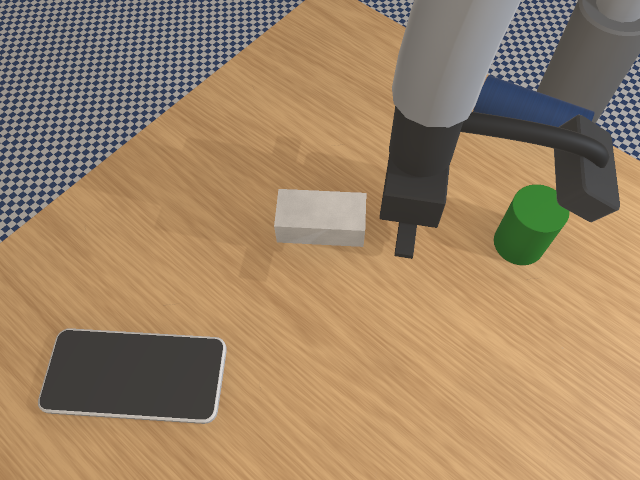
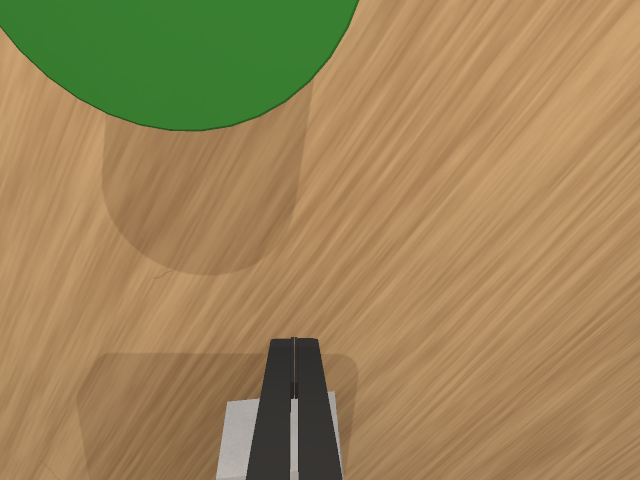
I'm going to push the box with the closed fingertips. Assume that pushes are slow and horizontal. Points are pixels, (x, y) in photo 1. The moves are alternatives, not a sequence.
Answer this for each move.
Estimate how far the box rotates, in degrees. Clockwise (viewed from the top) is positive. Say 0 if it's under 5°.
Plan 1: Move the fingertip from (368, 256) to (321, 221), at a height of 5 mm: -32
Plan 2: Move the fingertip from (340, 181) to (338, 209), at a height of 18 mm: 20
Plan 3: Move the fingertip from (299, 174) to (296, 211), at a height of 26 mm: -29
